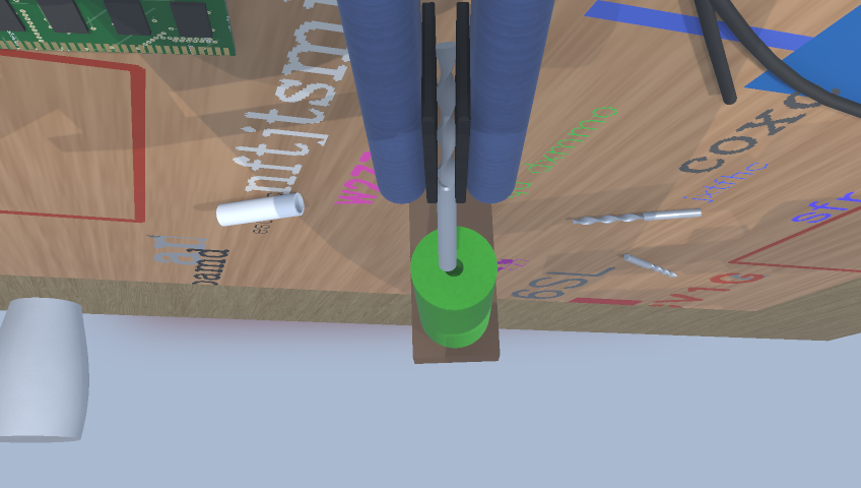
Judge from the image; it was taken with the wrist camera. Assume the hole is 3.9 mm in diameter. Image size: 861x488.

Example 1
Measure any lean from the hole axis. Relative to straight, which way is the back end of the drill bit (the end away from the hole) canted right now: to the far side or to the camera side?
Far side
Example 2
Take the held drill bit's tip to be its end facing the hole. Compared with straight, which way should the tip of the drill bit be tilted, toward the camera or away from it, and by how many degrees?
Away from the camera, 22°
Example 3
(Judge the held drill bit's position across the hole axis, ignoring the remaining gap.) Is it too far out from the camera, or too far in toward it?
Too far in toward the camera, 2.4 mm.
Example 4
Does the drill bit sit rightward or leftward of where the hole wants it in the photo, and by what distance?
Leftward, 1.2 mm
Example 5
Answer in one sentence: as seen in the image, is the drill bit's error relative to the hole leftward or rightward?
Its error is leftward.
